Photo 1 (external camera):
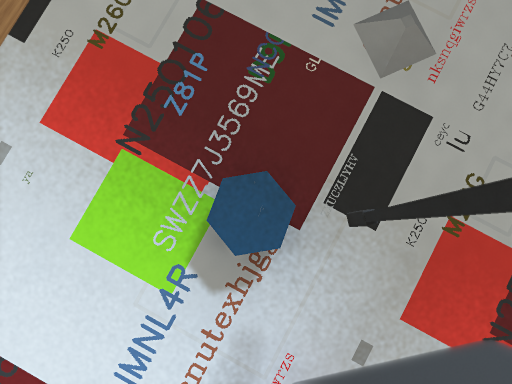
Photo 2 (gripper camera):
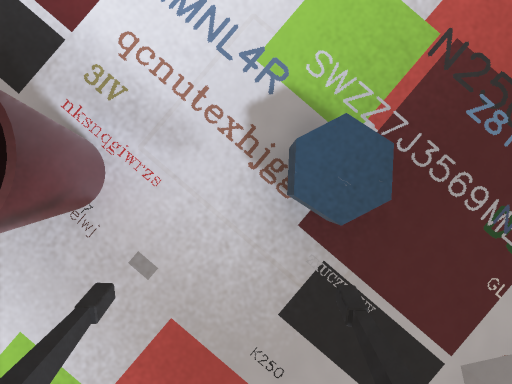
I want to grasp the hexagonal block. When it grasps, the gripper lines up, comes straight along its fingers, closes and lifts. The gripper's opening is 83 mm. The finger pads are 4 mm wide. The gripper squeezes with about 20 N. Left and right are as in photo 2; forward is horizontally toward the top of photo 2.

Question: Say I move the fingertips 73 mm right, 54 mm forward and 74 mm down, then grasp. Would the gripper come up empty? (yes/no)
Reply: no

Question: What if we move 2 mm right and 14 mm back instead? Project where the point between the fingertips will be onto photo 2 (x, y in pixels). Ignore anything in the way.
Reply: (231, 328)

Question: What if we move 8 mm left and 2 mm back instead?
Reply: (205, 298)

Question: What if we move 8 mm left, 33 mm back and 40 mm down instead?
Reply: (216, 335)

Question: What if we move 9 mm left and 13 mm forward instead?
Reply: (200, 257)
